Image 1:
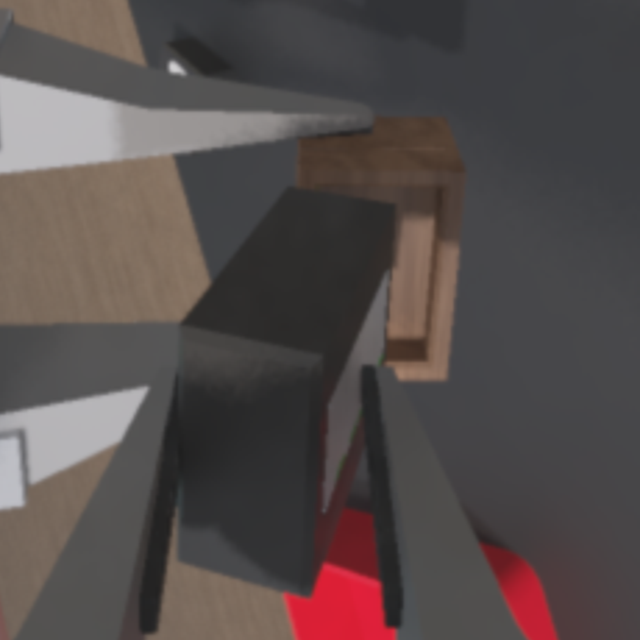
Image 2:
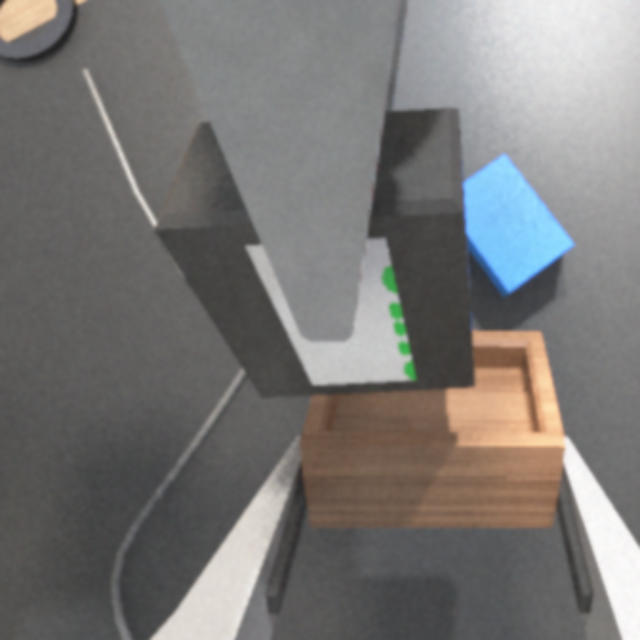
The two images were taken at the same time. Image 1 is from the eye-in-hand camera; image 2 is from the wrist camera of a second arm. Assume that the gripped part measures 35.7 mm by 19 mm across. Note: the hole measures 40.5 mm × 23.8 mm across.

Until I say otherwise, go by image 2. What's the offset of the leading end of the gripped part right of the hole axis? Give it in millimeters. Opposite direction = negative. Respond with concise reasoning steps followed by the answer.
Leading end at (373, 345), hole at (434, 381)
Gap along the axis ≈ 17.1 mm
Pushed straight in, it lands at (376, 414)
Its miss has a component of 58.6 px left
Scale that way ≈ 5.07 px/mm
Offset = 58.6 / 5.07 = 11.6 mm
Answer: -11.6

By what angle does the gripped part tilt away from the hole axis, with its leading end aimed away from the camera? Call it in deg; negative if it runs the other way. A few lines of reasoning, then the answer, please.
Leading end at (373, 345)
10 mm back along its center line: (363, 314)
If it were straight, that would be at (371, 300)
The difference has a component of 11.6 px toward the camera
At about 3.73 px/mm, that's 11.6 / 3.73 = 3.1 mm
Its back end leans asin(3.1 / 10) = 18° that way, so its leading end points away from the camera
Answer: +18

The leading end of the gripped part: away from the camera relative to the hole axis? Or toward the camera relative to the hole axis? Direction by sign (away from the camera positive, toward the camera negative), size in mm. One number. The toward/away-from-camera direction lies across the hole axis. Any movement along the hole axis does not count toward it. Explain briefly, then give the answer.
Image 2: leading end at (373, 345), hole at (434, 381)
Image 1: leading end at (338, 286), hole at (376, 280)
Let g be the gap along the axis, d the offset away from image 2's camera, and s the offset to the right in image 2
s ≈ -11.6 mm
In image 2 it looks 6.0 mm out along the axis: 0.71 g + 0.7 d + 0.04 s = 6.0
In image 1 it looks -6.7 mm across the axis (right is positive): 0.99 d - 0.12 s = -6.7
Solving: g = 17.2 mm, d = -8.2 mm
Answer: -8.2

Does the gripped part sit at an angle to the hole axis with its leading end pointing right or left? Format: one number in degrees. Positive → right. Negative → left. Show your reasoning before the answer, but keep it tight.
Leading end at (373, 345)
10 mm back along its center line: (363, 314)
If it were straight, that would be at (371, 300)
The difference has a component of 6.5 px left
At about 6.0 px/mm, that's 6.5 / 6.0 = 1.1 mm
Its back end leans asin(1.1 / 10) = 6° that way, so its leading end points right
Answer: +6
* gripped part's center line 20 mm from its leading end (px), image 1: (303, 353)
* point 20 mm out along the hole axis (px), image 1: (386, 350)
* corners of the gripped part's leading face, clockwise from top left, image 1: (297, 190), (390, 206), (379, 380), (290, 360)
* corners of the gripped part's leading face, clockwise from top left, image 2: (288, 311), (464, 301), (468, 384), (272, 394)
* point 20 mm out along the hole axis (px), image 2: (435, 302)
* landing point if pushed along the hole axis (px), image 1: (334, 231)

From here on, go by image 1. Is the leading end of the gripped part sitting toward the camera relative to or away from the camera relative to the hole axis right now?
toward

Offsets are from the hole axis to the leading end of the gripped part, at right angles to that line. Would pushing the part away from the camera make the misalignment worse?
No
